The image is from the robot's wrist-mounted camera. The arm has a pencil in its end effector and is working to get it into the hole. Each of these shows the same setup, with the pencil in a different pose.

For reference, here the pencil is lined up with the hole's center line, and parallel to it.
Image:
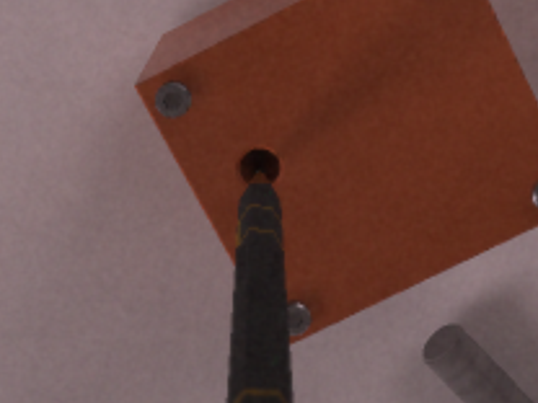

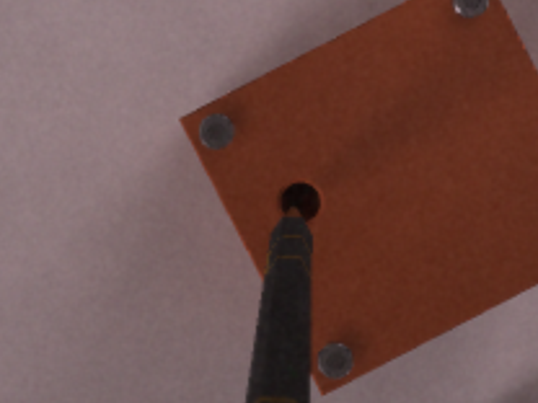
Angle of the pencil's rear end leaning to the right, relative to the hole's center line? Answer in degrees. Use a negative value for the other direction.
-3
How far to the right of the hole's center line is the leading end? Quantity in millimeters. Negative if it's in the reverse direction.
-1.4
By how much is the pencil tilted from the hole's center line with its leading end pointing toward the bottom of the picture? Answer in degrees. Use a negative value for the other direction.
-8
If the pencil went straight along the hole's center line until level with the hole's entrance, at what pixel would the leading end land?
(293, 205)
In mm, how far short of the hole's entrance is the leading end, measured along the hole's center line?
Hard to tell from nearly end-on: about 0 to 10 mm. A side view would settle it.

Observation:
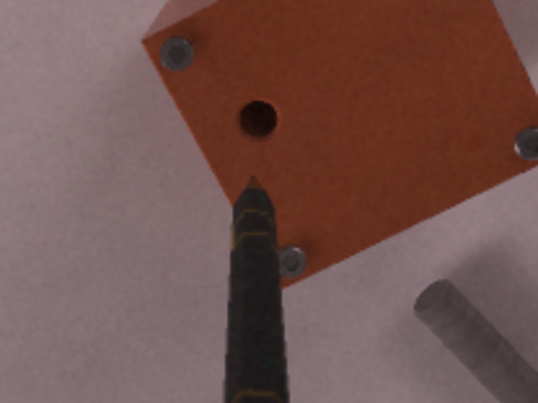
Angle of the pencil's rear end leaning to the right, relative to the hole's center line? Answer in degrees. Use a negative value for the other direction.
1
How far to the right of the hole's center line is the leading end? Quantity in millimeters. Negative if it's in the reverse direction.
-0.8
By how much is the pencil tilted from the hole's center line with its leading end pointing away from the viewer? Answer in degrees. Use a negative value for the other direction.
1
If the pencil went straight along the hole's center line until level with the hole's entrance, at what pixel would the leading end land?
(253, 154)
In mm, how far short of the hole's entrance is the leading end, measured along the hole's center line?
Hard to tell from nearly end-on: about 1 to 23 mm. A side view would settle it.

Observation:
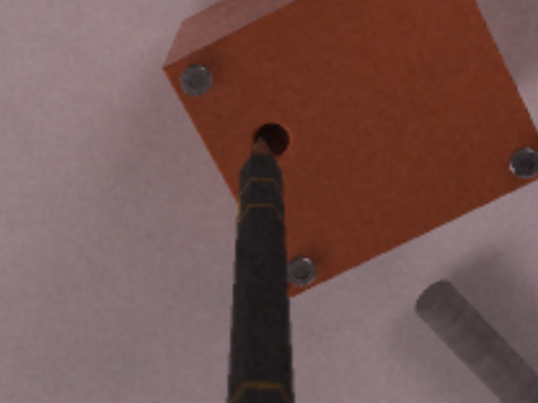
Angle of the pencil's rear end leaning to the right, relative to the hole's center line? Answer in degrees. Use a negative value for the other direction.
0
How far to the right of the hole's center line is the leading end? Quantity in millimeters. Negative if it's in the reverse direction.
-2.1
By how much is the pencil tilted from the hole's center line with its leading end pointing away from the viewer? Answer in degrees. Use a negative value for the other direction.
-2
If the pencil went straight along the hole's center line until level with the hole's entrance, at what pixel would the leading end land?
(260, 99)
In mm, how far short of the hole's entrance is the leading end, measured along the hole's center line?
28.8 mm

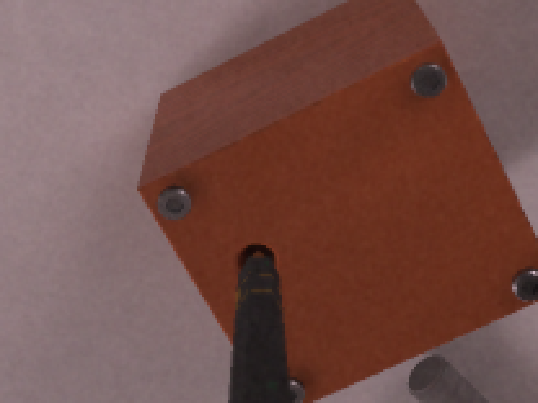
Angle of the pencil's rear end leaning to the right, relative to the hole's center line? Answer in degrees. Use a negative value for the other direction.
0
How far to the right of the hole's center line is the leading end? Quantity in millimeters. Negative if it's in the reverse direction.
0.4
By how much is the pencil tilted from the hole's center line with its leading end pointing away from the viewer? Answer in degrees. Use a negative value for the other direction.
15
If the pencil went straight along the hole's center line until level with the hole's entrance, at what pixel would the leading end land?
(258, 231)
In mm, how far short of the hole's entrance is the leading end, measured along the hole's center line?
8.8 mm

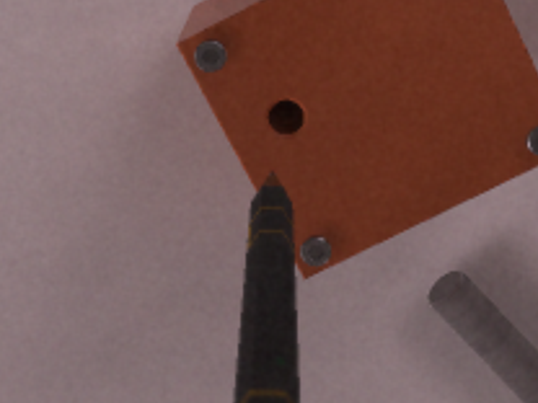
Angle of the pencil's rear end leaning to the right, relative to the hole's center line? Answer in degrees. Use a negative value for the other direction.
-1
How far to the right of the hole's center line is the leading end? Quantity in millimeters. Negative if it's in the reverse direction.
-3.3
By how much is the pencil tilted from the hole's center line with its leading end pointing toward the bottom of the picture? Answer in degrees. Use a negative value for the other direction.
0
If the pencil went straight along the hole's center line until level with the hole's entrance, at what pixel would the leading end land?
(270, 134)
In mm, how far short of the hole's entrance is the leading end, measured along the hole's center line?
Hard to tell from nearly end-on: about 13 to 36 mm. A side view would settle it.

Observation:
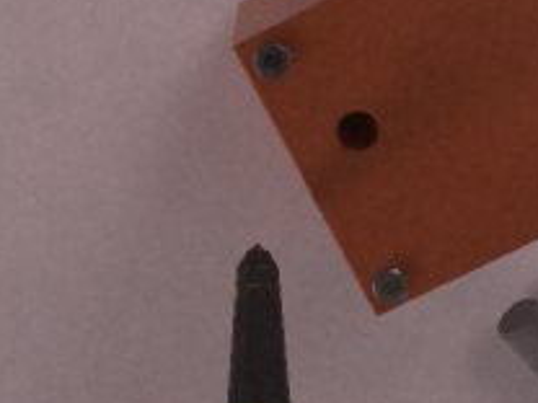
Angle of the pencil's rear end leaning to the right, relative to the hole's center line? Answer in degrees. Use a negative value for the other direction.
1
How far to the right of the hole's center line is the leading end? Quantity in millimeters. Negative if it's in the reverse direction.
-21.8
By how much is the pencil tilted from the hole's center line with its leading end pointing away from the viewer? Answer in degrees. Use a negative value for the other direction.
8
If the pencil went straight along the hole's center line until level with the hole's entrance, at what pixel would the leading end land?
(257, 244)
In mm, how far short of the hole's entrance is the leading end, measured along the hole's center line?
0.2 mm

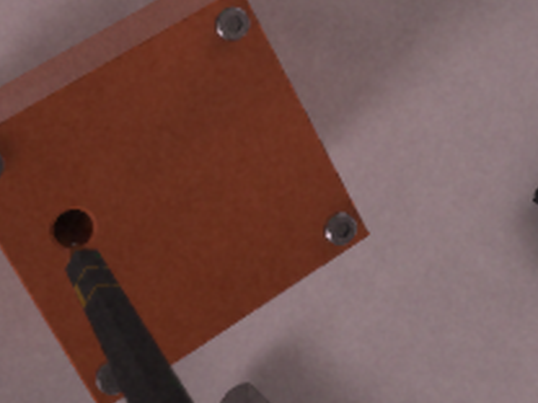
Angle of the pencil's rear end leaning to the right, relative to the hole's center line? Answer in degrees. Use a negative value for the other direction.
0
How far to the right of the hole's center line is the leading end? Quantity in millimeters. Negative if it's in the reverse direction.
-1.2
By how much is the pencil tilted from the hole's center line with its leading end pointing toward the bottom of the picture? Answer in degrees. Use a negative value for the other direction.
0
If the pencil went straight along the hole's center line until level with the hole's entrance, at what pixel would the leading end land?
(67, 233)
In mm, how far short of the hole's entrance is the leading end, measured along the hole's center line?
Hard to tell from nearly end-on: about 0 to 16 mm. A side view would settle it.
